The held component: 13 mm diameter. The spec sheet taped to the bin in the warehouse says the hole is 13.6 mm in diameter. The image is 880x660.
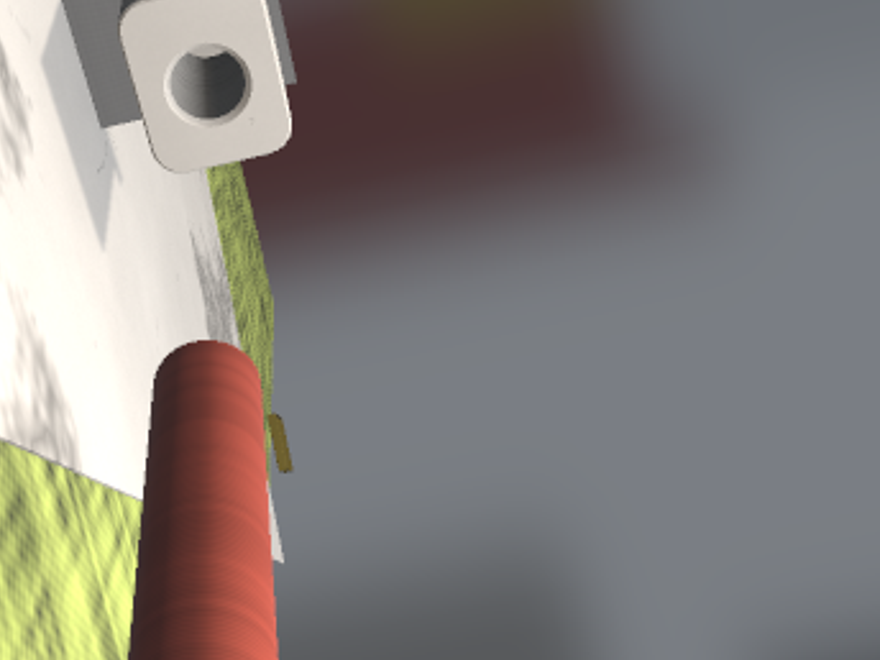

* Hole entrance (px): (207, 85)
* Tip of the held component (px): (207, 387)
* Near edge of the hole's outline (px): (206, 49)
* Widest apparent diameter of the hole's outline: 75 px
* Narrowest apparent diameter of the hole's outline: 72 px
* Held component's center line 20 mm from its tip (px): (205, 482)
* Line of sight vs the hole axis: 19.4°
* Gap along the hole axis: 89.1 mm
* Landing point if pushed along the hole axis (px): (199, 120)
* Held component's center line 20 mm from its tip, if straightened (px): (210, 490)
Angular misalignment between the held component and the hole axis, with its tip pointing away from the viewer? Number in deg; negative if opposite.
3.0
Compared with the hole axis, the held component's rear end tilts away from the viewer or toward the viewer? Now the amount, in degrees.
3.0° toward
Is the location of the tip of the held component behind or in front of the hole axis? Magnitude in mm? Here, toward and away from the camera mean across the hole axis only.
6.4 mm behind
